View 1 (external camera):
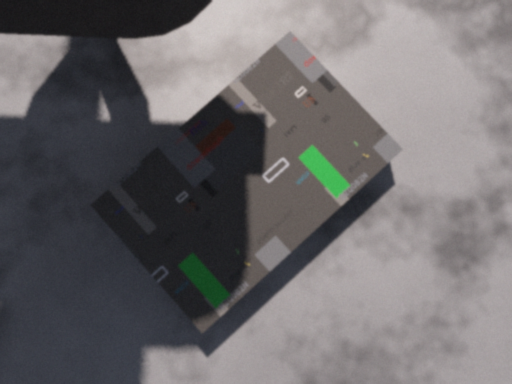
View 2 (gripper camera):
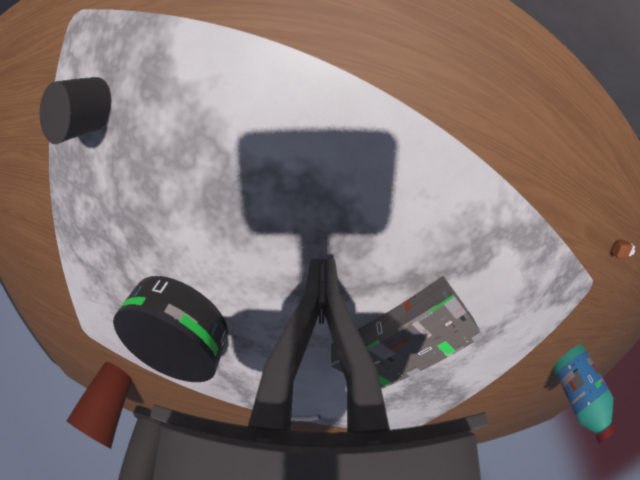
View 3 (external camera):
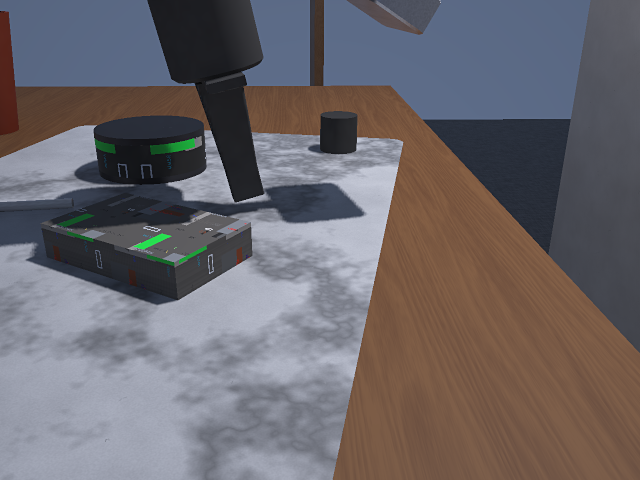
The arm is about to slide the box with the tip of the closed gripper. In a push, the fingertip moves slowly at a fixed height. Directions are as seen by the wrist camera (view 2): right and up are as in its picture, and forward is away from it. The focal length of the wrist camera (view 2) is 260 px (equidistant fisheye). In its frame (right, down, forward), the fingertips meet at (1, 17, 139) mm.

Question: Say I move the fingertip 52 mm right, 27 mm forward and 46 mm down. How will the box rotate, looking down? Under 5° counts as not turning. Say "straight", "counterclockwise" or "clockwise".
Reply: straight

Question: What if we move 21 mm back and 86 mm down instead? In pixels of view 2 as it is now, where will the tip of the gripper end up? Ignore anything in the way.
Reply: (322, 426)

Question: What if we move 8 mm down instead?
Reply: (322, 287)

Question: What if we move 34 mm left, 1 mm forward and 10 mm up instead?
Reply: (260, 252)

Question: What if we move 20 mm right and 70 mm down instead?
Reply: (356, 383)
